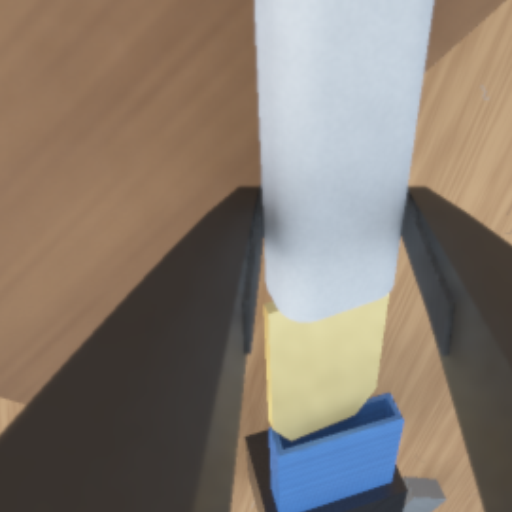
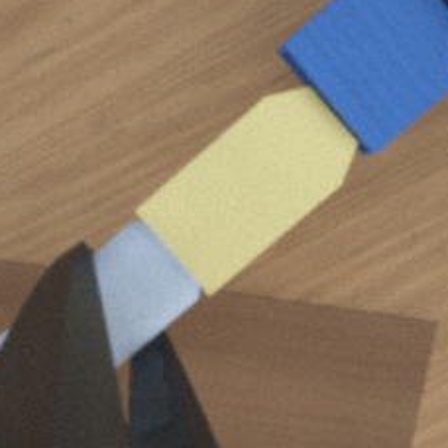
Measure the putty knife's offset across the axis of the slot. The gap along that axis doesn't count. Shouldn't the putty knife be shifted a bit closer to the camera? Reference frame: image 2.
Yes
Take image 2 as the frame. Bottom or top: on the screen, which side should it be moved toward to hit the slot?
top
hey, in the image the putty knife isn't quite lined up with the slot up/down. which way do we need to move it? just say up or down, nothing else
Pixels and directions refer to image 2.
up
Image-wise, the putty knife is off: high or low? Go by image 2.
Low
